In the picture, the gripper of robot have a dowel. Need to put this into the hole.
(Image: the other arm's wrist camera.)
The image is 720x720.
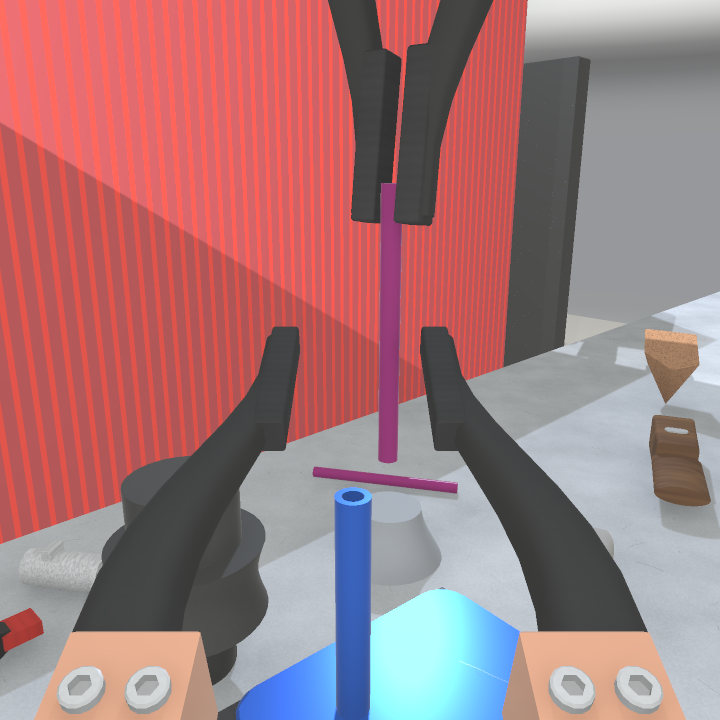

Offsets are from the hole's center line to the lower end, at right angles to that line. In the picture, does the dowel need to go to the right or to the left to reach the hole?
It needs to go to the left.
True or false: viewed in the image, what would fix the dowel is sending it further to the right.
False
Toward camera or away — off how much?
18.6 mm away from the camera.
